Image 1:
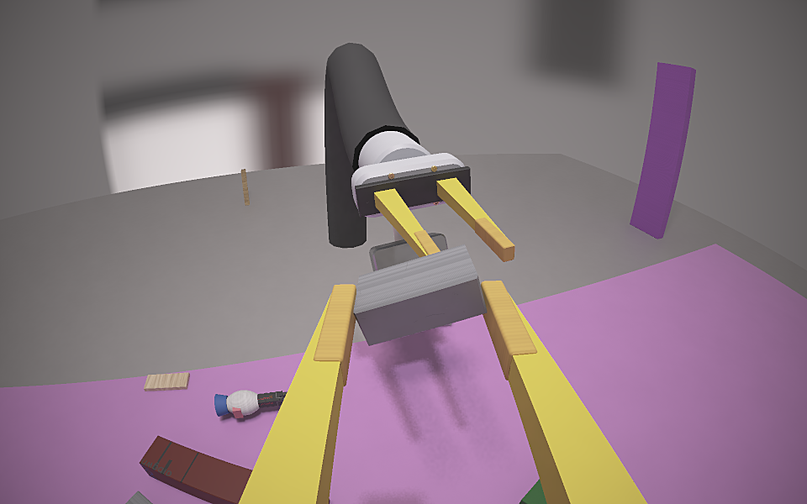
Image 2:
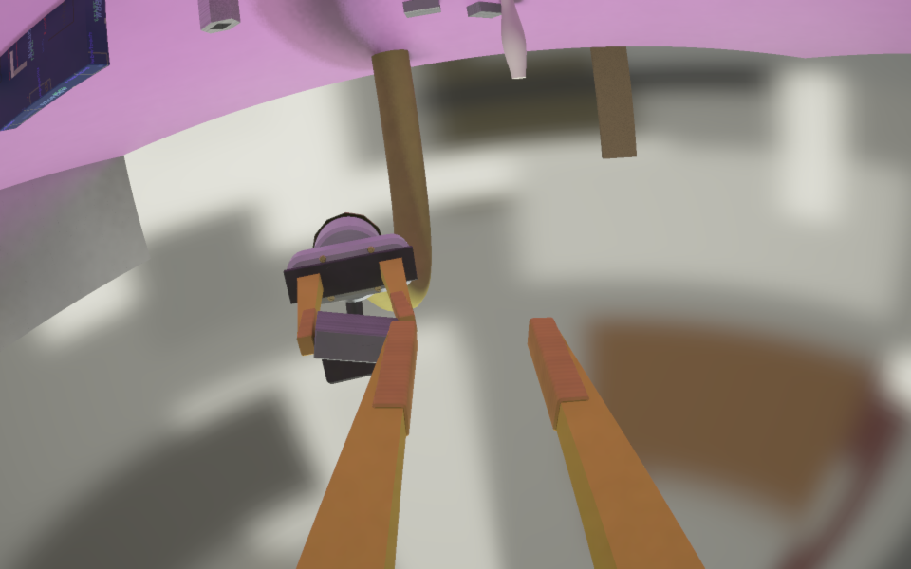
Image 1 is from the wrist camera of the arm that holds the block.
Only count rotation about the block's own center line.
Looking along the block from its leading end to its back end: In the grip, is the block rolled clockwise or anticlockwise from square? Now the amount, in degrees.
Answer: clockwise, 17°
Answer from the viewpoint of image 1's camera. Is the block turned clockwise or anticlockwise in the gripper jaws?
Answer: anticlockwise
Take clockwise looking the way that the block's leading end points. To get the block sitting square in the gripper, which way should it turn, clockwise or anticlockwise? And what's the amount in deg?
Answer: clockwise, 17°
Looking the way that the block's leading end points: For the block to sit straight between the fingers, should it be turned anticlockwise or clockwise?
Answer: clockwise
